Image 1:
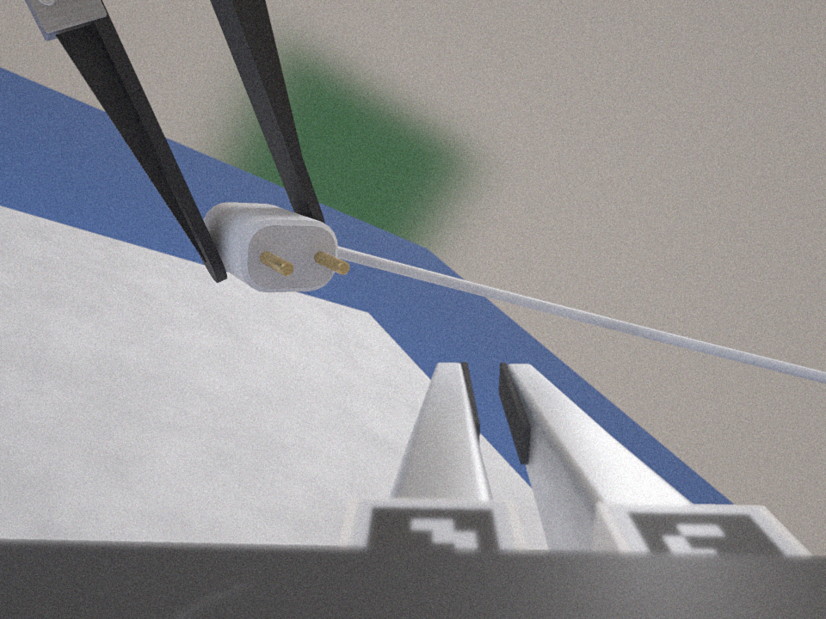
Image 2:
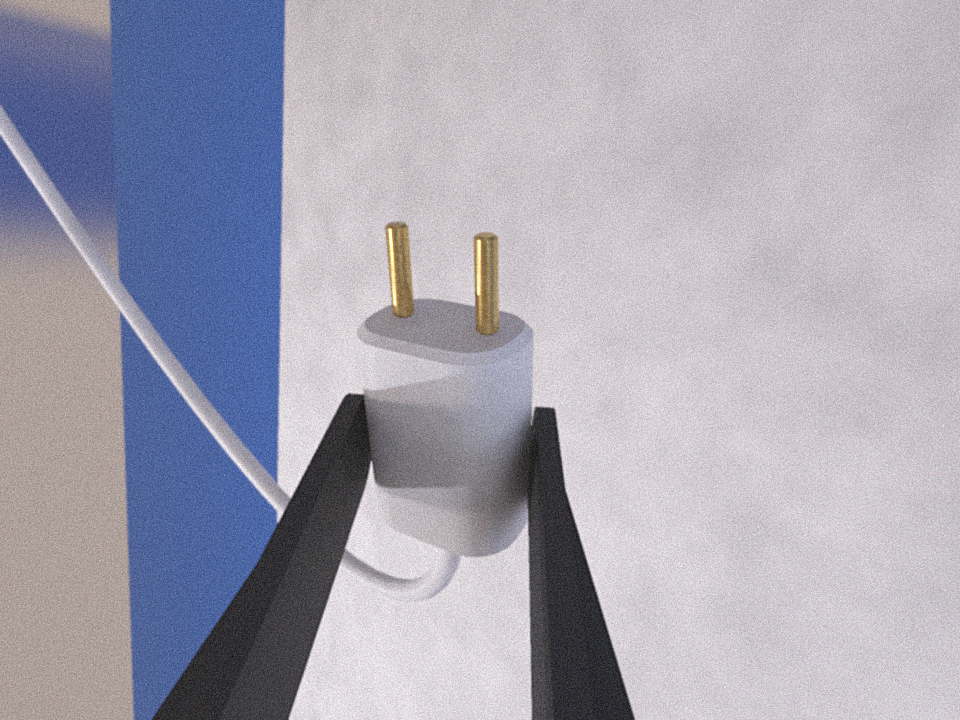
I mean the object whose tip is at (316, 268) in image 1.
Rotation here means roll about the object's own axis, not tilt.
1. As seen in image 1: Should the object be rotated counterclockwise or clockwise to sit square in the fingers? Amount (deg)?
26 degrees counterclockwise
